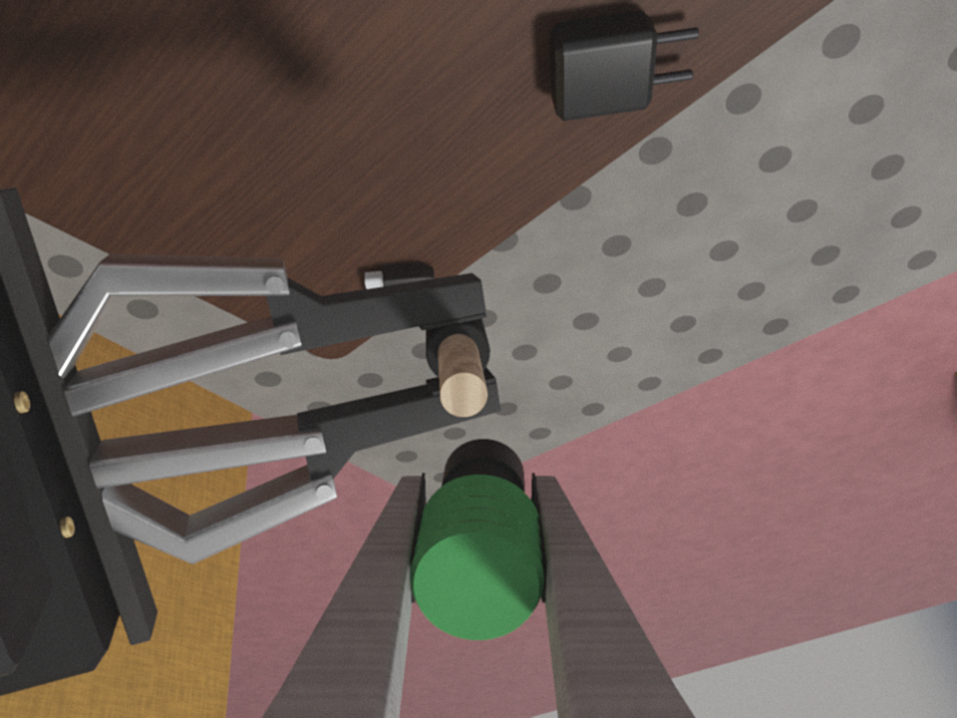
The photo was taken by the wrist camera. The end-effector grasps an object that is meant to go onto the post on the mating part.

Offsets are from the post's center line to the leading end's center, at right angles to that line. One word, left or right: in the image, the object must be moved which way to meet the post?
left
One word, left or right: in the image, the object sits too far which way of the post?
right
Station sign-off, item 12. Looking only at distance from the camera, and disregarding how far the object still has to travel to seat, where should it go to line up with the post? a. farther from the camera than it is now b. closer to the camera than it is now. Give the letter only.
b
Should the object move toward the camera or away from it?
toward
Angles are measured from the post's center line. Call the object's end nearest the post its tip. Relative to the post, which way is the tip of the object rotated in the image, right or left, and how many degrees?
Right, 6 degrees
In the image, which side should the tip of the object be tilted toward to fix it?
Left
